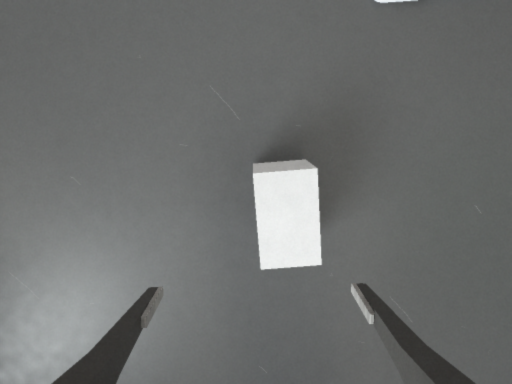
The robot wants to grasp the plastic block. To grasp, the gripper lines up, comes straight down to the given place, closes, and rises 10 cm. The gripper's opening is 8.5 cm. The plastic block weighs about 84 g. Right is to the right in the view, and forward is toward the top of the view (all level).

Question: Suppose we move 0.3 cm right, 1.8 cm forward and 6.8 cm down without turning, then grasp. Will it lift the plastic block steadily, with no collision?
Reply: Yes.

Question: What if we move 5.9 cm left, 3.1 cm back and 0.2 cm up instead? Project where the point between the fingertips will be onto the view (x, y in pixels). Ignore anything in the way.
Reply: [131, 351]

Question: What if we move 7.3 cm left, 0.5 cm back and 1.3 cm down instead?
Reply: [108, 284]
